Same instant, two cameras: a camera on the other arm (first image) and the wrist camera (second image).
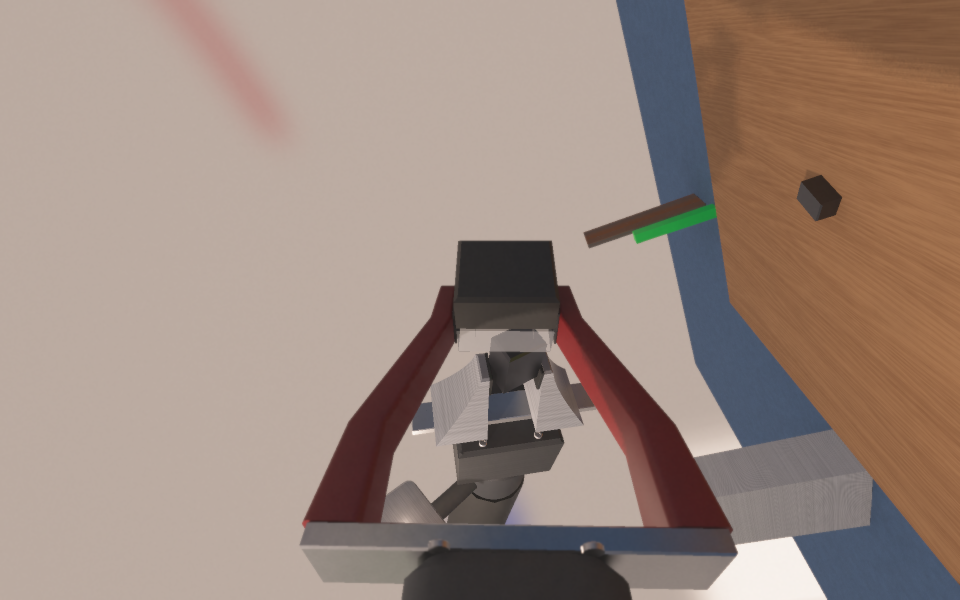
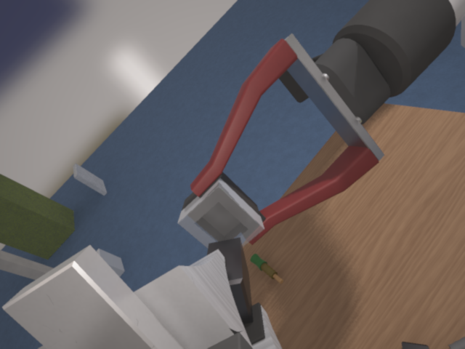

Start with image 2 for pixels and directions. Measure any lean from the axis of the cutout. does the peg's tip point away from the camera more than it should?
yes

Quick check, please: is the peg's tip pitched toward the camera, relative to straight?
No

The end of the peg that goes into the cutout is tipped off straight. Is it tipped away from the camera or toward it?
away

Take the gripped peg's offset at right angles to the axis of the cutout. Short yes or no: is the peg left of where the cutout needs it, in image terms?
No

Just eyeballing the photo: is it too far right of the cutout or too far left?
It's too far right.

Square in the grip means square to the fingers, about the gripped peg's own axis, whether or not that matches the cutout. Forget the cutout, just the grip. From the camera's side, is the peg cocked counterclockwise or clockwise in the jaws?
clockwise

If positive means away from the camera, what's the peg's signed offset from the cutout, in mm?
+8 mm

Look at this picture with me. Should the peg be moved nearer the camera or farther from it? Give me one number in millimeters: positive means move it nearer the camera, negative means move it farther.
+8 mm

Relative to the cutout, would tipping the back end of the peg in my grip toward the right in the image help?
Yes

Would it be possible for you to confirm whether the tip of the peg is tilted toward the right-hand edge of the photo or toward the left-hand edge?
It is tilted toward the right-hand edge.

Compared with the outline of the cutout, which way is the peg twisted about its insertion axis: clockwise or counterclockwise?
It's twisted clockwise.

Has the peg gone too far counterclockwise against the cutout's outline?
No

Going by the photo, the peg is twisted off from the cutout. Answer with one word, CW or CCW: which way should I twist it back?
CCW
